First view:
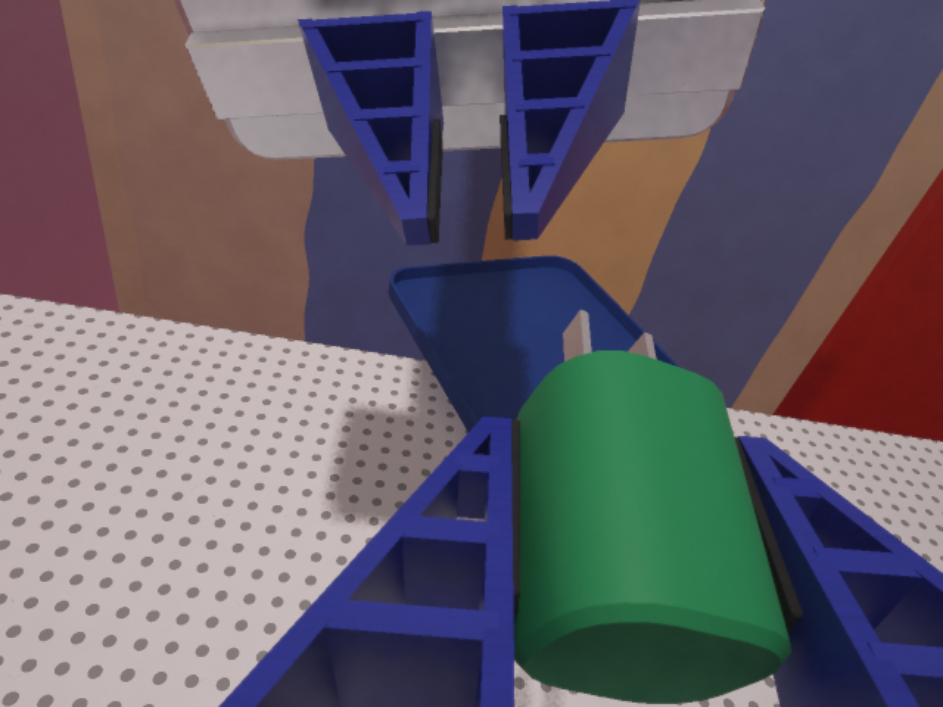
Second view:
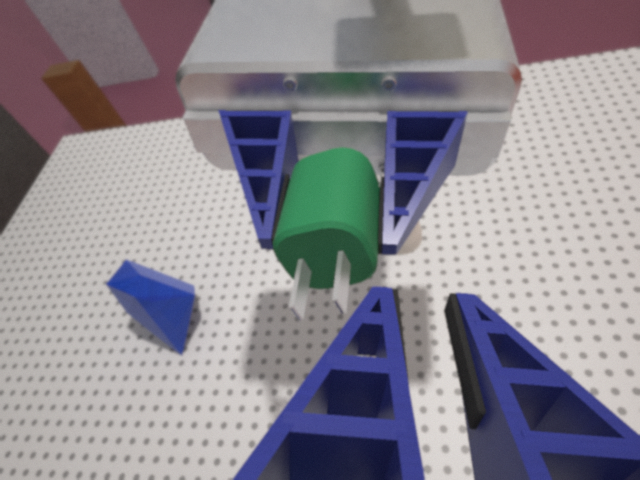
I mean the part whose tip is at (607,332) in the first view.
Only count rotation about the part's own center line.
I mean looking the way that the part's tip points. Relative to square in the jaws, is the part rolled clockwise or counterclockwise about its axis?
clockwise
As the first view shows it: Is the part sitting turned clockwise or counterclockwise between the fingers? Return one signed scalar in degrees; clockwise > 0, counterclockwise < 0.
19
